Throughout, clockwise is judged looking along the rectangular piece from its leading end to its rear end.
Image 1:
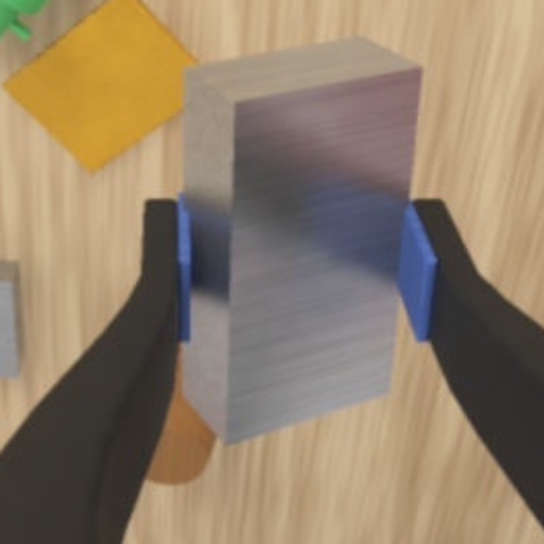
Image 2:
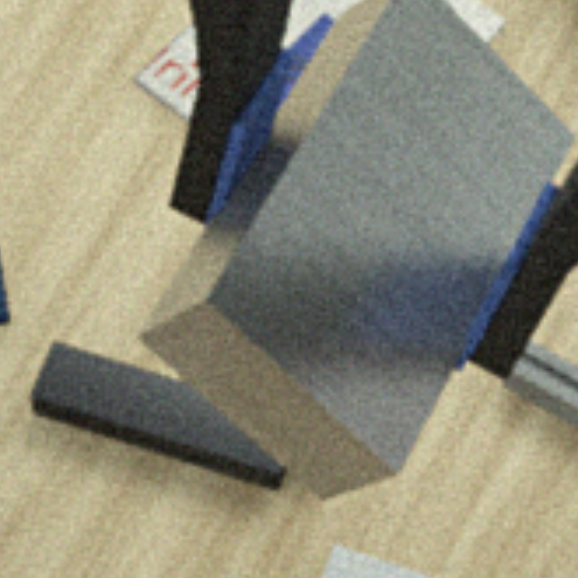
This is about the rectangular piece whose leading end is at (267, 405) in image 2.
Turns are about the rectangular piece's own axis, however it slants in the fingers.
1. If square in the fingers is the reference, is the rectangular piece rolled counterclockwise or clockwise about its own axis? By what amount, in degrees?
Clockwise, 26.1°

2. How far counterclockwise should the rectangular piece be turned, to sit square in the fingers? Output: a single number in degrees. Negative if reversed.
26.1

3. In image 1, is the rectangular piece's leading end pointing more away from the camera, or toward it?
Away
